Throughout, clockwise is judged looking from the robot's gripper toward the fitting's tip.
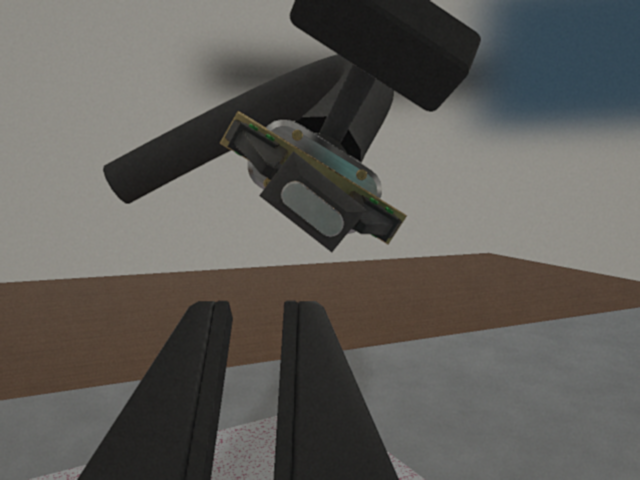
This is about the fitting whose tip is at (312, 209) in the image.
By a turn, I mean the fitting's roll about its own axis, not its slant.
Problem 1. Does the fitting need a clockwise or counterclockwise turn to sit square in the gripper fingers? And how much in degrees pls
7 deg clockwise

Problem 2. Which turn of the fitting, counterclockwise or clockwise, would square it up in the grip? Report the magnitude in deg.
7 deg clockwise
